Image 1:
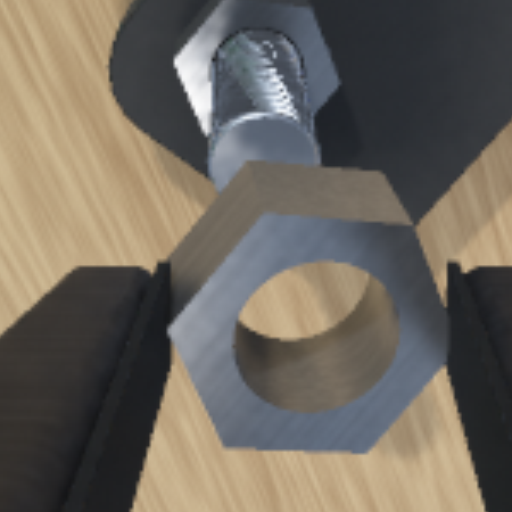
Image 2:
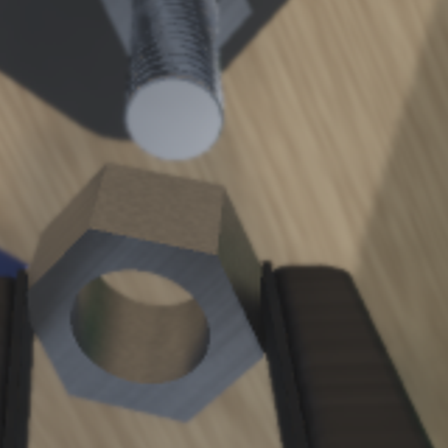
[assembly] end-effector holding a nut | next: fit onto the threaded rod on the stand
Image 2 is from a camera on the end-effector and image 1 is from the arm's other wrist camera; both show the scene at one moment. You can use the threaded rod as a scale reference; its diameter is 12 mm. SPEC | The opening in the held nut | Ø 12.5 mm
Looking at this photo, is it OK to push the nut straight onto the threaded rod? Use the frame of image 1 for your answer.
No. Tilt the nut's rear end 6 deg left, pivoting on its leading end. Move the nut 2.0 mm left. Then push it straight on.
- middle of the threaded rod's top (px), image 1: (264, 166)
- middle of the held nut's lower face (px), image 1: (296, 272)
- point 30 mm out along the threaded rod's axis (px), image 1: (274, 319)
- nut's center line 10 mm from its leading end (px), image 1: (317, 337)
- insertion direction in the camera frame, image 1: [-0.07, -0.27, 0.96]
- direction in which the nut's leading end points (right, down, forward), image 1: [-0.17, -0.27, 0.95]
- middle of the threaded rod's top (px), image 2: (174, 120)
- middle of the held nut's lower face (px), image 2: (153, 253)
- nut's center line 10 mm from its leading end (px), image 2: (139, 326)
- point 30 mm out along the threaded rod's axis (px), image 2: (173, 299)
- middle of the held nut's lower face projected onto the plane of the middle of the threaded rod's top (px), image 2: (157, 122)
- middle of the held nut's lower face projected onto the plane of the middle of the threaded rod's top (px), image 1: (283, 162)
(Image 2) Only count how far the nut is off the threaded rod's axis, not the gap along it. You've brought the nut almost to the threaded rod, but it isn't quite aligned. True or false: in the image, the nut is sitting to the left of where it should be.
True
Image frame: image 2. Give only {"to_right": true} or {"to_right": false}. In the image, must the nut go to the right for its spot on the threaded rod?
{"to_right": true}
